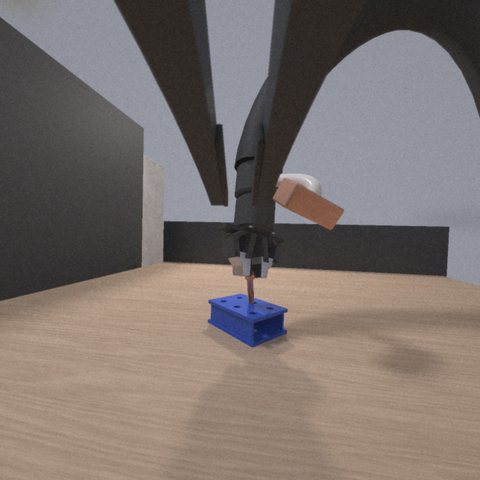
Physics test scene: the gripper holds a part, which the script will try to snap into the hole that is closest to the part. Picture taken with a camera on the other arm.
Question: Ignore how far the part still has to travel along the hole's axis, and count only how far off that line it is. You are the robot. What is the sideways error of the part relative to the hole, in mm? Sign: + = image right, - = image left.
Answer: -3.2 mm
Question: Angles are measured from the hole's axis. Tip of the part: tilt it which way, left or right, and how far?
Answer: 4° to the left
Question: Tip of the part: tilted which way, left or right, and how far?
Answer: 4° to the right
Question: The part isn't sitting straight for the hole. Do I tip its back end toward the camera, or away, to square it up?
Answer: Away
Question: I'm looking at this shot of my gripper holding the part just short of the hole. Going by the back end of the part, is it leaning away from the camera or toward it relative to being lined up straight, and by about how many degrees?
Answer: Toward the camera, 23°
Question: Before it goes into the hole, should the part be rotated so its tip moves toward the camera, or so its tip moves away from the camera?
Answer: It should be rotated so its tip moves toward the camera.
